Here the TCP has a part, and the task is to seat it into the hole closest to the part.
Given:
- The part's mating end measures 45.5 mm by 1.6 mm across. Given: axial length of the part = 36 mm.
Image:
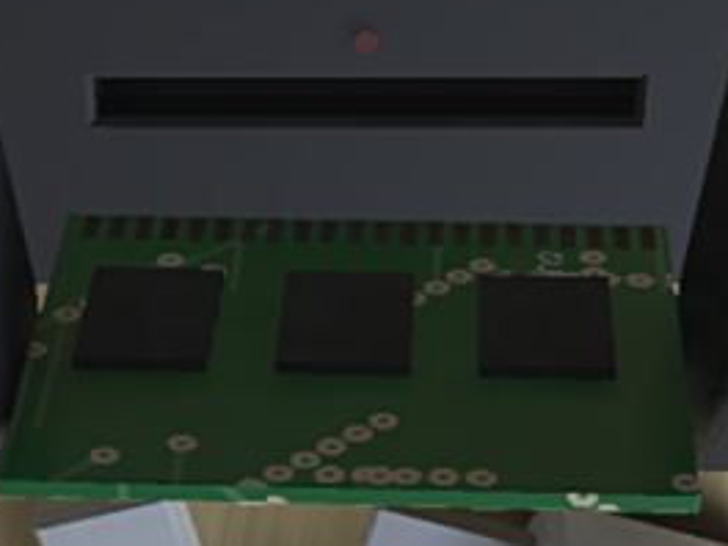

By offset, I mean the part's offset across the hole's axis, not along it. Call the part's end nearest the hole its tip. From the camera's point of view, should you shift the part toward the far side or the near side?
The far side

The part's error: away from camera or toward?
Toward the camera.

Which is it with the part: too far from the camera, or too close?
Too close to the camera, 1 mm.

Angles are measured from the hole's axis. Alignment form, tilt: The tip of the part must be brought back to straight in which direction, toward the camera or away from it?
The tip must be brought back 4° away from the camera.

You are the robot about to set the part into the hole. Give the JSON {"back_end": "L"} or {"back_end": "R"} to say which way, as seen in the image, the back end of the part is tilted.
{"back_end": "L"}

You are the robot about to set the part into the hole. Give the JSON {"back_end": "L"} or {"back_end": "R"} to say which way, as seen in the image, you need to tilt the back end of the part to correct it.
{"back_end": "R"}

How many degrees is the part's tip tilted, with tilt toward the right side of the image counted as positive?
2°
